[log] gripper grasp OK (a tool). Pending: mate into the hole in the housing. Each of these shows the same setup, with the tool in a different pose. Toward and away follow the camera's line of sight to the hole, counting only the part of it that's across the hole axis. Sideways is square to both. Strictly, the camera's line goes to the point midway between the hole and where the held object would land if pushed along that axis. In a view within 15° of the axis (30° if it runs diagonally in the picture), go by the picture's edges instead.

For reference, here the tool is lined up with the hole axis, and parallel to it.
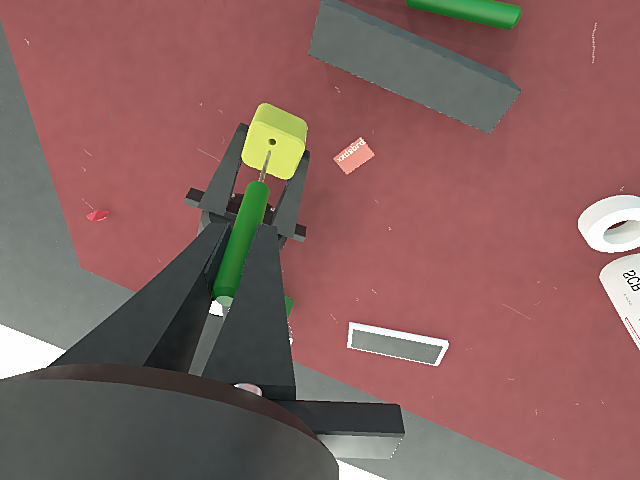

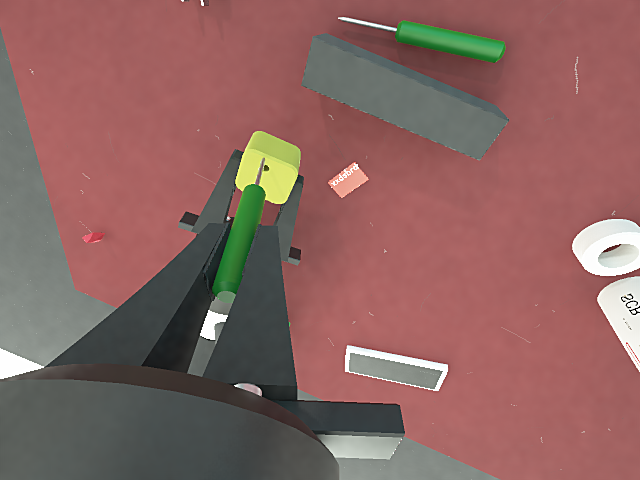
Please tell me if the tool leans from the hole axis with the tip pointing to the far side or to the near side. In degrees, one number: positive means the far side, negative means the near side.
1
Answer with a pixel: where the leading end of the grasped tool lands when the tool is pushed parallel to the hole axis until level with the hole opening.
[264, 157]
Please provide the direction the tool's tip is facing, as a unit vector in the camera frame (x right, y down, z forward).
[-0.02, -0.68, 0.73]

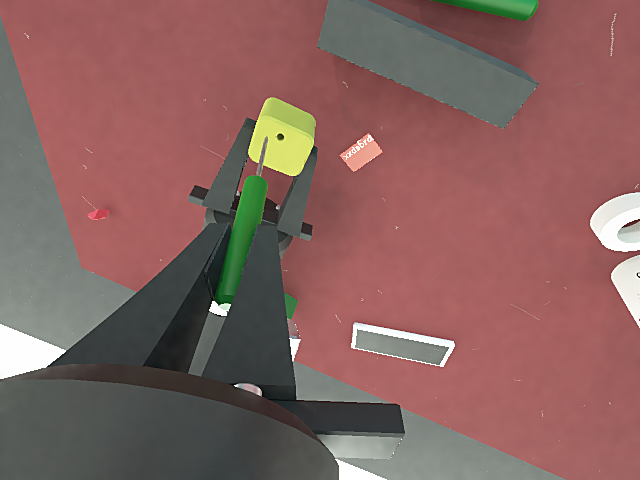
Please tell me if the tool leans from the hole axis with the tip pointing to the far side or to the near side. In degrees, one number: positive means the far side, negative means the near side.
-7
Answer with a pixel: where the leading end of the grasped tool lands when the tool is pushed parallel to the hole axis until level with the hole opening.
[268, 129]
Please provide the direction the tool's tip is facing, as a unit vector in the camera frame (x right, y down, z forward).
[0.02, -0.81, 0.59]

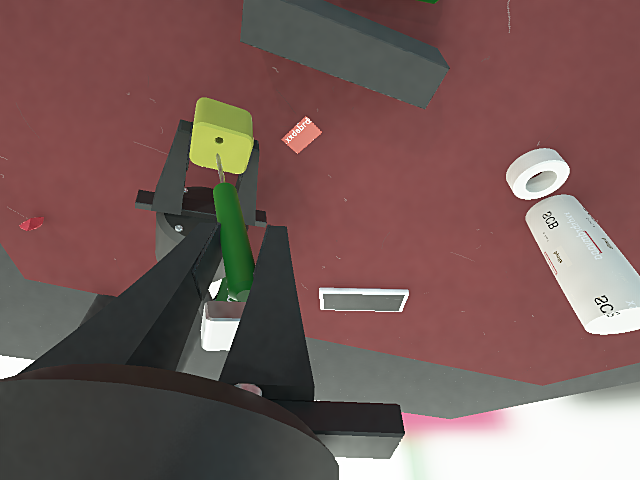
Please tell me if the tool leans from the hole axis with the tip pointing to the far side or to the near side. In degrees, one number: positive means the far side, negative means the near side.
11
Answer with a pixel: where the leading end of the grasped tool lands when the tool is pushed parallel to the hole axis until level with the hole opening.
[217, 140]
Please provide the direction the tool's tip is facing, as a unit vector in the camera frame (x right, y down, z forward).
[-0.33, -0.69, 0.65]

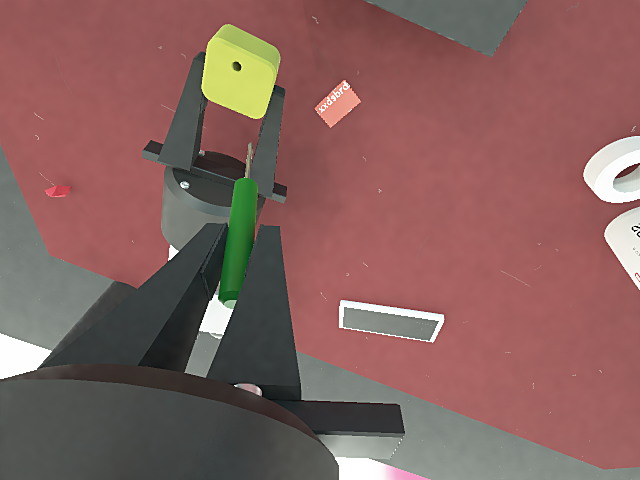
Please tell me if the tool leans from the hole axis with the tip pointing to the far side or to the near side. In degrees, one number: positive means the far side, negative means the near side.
0
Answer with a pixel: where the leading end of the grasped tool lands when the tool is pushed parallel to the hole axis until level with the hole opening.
[253, 132]
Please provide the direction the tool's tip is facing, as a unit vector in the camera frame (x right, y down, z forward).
[-0.09, -0.77, 0.63]
